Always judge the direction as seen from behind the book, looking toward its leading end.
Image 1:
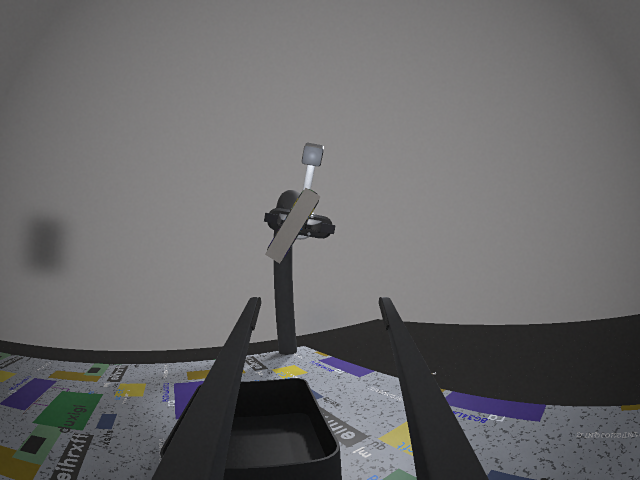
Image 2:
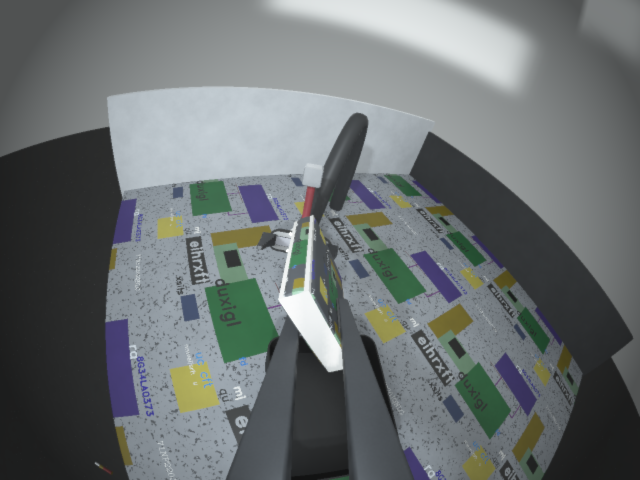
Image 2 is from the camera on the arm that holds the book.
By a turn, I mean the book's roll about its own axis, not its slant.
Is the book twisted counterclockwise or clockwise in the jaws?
counterclockwise
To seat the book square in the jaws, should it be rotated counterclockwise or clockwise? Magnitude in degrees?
clockwise, 21°
